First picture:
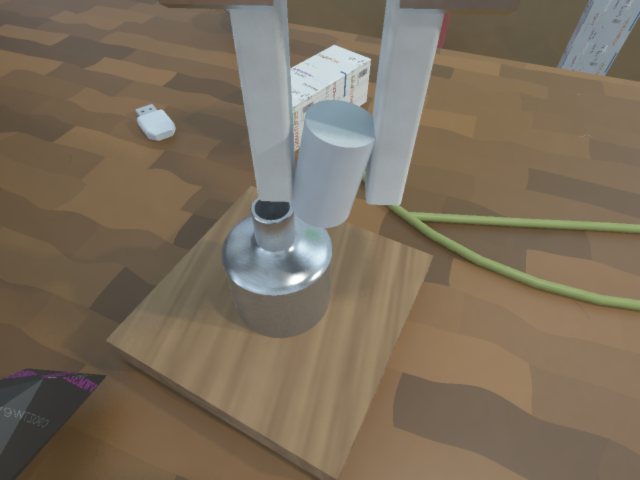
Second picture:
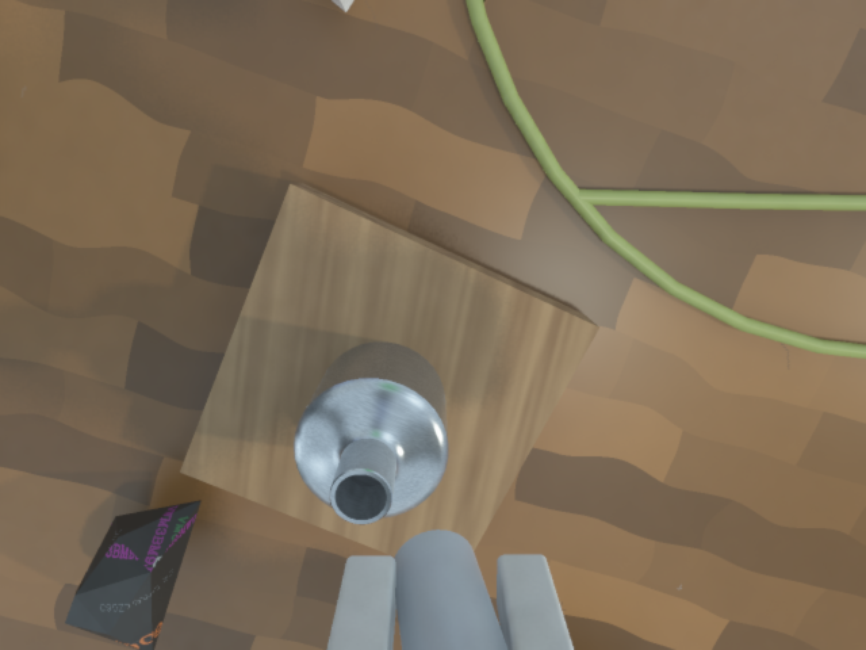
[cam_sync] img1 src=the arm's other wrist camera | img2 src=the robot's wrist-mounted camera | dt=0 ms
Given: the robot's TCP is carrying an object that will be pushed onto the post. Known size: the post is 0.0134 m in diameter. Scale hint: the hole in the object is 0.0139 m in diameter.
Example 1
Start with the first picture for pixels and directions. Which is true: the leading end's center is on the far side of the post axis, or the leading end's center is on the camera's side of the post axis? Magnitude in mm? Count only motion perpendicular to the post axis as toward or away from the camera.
10.2 mm to the camera's side

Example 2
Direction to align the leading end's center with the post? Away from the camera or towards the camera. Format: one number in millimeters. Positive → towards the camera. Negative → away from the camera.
-10.2

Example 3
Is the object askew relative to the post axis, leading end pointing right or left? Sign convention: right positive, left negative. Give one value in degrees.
-9

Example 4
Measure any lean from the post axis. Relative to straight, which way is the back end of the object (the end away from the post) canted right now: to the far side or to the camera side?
Camera side

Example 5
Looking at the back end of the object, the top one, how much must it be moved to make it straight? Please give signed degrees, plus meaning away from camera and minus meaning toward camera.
+4°

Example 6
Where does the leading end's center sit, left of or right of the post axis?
right

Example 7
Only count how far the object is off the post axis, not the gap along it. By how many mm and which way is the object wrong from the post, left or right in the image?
14.1 mm right

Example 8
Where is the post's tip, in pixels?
x=272, y=207

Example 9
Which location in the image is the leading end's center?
x=320, y=204

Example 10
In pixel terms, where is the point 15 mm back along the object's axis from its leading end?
x=331, y=164

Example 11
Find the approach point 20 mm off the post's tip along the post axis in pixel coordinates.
x=265, y=155

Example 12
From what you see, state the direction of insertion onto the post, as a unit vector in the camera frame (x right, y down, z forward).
[0.00, 0.64, 0.77]

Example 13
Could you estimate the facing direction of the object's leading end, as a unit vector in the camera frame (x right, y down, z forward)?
[-0.17, 0.59, 0.79]

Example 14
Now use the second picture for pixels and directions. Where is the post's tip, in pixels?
x=360, y=497

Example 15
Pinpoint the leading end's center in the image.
x=433, y=564

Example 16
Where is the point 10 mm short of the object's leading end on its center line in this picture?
x=443, y=604

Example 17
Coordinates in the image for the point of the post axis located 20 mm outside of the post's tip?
x=346, y=562

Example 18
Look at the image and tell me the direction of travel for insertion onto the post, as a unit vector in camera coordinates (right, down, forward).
[0.00, -0.25, 0.97]

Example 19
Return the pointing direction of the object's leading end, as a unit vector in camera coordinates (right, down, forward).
[-0.17, -0.29, 0.94]

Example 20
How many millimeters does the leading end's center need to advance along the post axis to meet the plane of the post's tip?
10.2 mm

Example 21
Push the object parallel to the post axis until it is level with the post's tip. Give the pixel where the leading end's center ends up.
x=433, y=531

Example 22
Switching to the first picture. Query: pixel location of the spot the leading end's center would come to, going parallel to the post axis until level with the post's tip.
x=320, y=229

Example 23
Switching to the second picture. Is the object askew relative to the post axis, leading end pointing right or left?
left
